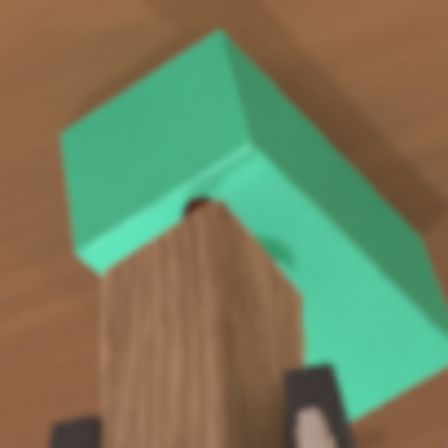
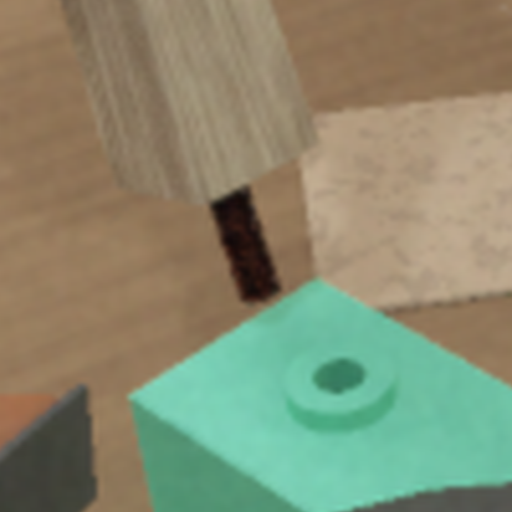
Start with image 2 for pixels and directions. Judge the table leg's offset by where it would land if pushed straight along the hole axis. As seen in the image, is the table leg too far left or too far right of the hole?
Too far left

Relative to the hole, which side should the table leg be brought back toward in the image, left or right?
Right

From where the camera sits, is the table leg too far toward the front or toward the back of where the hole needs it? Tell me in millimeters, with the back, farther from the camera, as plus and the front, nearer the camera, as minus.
+18.4 mm

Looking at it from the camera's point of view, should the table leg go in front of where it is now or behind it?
front

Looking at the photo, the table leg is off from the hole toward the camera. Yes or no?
No

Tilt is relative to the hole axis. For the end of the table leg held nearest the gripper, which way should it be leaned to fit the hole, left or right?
right

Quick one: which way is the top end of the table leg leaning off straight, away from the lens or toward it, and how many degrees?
Away from the lens, 14.1°
